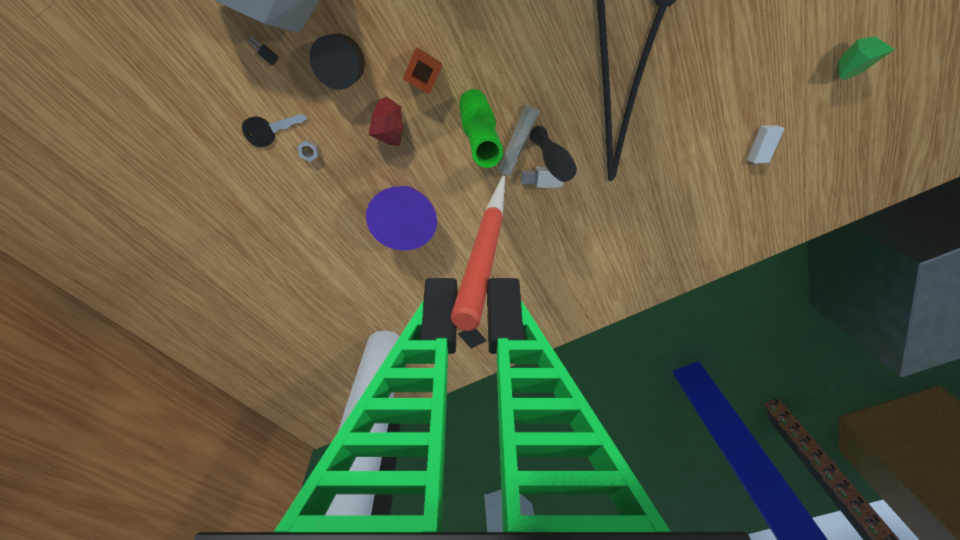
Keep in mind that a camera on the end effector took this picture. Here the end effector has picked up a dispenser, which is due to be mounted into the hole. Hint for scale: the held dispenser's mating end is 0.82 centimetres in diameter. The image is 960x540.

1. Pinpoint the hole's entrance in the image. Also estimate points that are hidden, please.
(487, 152)
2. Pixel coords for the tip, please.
(503, 177)
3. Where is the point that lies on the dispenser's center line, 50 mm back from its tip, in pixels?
(493, 214)
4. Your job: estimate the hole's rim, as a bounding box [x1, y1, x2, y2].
[476, 140, 499, 164]
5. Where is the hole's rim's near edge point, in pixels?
(483, 141)
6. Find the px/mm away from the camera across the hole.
1.7
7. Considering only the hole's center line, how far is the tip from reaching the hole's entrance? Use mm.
23.1 mm
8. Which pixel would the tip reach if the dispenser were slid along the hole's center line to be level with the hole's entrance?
(498, 163)
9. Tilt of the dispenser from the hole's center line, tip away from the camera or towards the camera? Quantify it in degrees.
Away, 6°
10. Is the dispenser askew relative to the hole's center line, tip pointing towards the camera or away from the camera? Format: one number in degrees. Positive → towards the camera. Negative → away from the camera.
-6
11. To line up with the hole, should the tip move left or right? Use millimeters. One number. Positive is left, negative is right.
4.4
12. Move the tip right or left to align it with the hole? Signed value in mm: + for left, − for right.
4.4
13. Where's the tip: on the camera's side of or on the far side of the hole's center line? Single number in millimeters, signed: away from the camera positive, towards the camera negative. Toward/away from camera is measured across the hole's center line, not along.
8.2
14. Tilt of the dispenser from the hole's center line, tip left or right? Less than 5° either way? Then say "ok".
Right
